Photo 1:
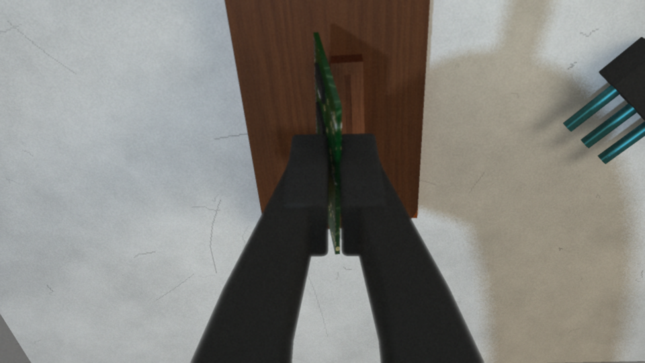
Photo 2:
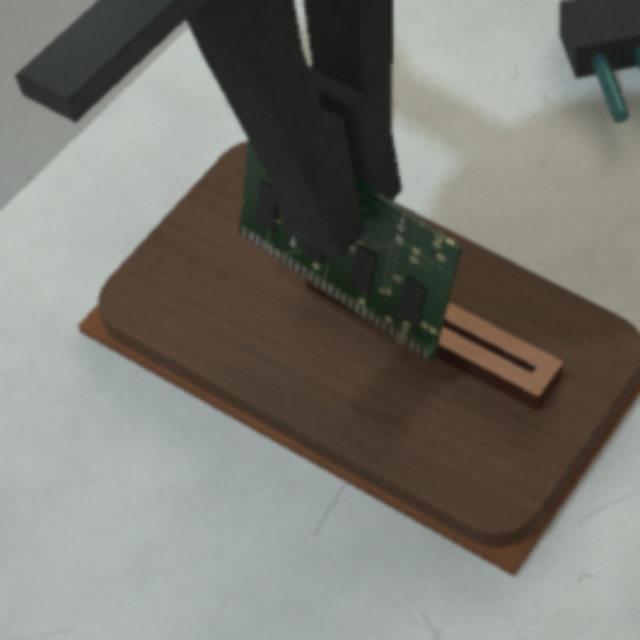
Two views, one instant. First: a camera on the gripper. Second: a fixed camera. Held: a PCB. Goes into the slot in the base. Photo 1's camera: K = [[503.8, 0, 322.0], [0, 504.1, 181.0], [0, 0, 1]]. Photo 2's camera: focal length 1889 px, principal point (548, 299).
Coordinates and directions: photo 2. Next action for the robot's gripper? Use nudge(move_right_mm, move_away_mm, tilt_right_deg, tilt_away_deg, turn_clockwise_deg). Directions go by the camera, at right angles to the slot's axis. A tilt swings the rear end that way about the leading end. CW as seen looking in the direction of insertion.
nudge(22.3, -4.2, -11, -2, -2)
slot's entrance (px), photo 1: (350, 146)
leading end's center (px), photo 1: (317, 109)
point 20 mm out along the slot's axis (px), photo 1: (352, 175)
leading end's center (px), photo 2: (335, 295)
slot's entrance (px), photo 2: (431, 316)
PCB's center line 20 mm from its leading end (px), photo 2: (344, 242)
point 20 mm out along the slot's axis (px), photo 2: (428, 268)
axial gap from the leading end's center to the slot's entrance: 6.9 mm
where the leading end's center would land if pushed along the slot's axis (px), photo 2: (337, 312)
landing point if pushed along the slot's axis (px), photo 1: (317, 100)
